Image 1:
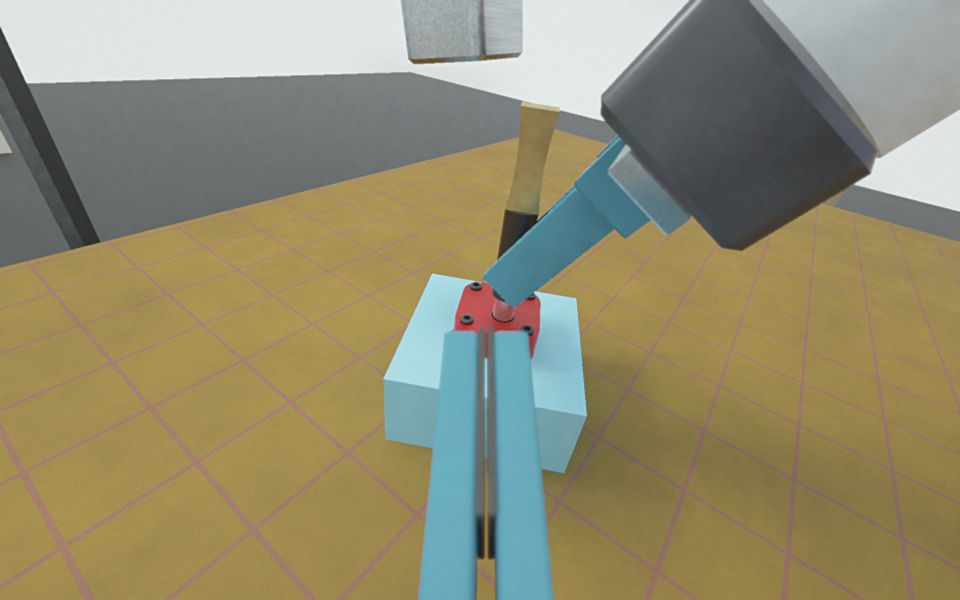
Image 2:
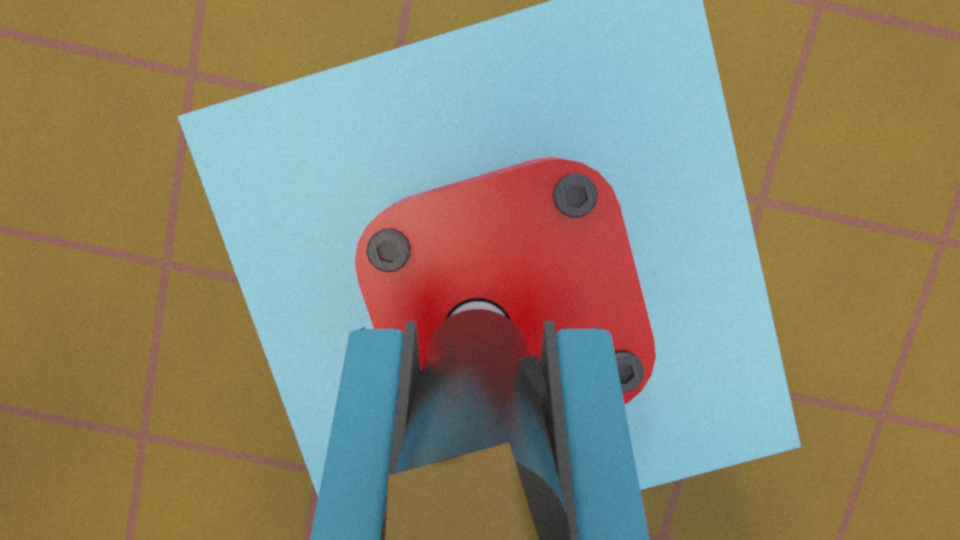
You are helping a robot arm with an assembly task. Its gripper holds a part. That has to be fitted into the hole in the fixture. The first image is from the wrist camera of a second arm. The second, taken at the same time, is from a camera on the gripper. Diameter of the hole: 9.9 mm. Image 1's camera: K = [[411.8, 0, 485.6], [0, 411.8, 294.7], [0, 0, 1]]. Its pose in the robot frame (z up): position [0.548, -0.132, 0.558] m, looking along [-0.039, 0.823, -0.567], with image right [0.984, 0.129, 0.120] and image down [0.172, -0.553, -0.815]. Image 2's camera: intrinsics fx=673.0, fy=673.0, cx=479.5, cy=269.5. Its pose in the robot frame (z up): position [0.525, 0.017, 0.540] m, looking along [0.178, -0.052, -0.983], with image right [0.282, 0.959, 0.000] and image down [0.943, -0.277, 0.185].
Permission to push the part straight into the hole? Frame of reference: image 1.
Yes. It's lined up and straight, so slide it straight in.
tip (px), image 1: (502, 315)
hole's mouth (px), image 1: (502, 315)
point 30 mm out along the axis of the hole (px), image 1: (513, 254)
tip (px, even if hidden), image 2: (477, 332)
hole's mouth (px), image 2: (477, 332)
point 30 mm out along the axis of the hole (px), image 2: (476, 421)
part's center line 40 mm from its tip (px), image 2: (476, 473)
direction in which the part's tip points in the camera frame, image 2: [0.00, -0.19, 0.98]
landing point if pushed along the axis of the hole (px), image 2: (477, 332)
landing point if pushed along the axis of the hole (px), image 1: (502, 315)
